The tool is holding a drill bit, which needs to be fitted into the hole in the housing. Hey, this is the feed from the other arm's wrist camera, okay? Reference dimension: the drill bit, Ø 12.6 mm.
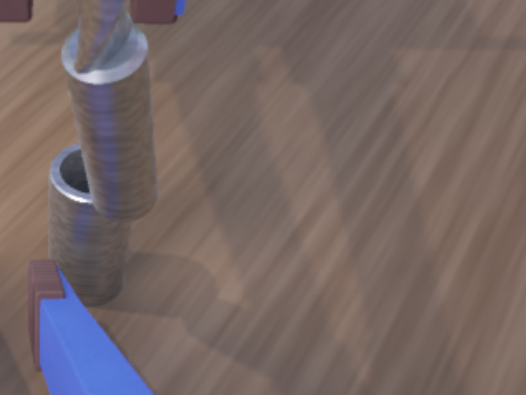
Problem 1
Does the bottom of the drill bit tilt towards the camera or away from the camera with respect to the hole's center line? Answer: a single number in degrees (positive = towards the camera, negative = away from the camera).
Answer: -14

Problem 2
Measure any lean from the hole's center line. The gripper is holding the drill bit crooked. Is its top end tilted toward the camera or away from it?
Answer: toward

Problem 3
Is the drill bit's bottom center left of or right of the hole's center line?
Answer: Right

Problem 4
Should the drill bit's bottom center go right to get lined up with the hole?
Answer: No
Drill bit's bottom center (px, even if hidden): [124, 196]
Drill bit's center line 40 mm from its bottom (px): [104, 52]

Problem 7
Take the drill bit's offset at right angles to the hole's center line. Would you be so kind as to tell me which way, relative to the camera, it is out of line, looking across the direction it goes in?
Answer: Toward the camera

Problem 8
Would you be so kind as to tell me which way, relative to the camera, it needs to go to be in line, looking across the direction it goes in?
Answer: Away from the camera
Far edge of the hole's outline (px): [96, 147]
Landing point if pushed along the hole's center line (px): [124, 202]
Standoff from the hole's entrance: 0.002 m
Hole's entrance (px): [93, 170]

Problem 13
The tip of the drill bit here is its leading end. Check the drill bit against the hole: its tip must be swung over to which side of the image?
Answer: Left

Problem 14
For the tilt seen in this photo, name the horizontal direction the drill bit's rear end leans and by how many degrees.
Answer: Left, 8°
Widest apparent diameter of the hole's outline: 68 px
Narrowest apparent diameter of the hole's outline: 46 px
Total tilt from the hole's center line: 16°
